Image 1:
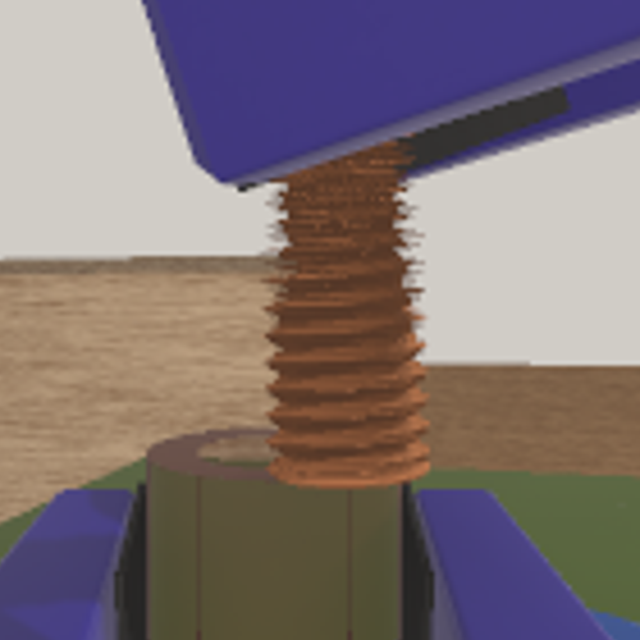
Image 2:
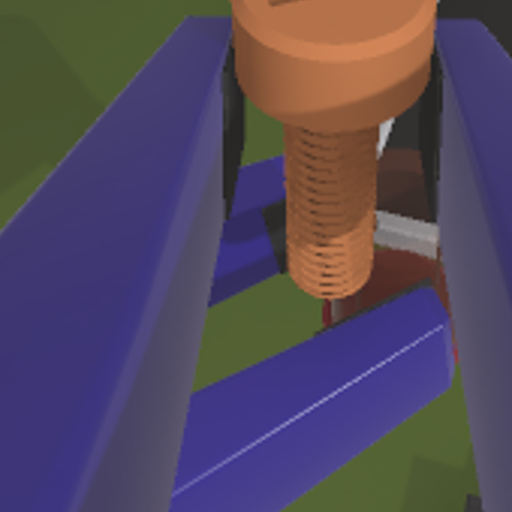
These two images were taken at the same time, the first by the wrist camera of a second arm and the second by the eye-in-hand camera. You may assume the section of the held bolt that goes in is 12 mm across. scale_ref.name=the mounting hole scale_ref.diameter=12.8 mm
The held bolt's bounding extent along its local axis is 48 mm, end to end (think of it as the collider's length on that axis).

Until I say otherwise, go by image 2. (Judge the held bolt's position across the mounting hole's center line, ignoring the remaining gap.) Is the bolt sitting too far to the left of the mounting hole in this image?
Yes
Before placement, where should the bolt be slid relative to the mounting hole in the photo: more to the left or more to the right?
It should be slid more to the right.
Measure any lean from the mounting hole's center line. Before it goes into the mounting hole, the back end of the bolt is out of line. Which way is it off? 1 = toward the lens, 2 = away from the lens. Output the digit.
2
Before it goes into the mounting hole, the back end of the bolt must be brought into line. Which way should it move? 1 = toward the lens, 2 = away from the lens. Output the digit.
1
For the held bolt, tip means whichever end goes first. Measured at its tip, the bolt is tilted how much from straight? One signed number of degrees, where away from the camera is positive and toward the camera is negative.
-3°
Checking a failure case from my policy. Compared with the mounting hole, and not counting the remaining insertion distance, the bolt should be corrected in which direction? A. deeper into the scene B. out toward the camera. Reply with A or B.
A
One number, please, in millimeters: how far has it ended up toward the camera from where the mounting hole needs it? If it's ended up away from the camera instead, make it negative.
+10.8 mm
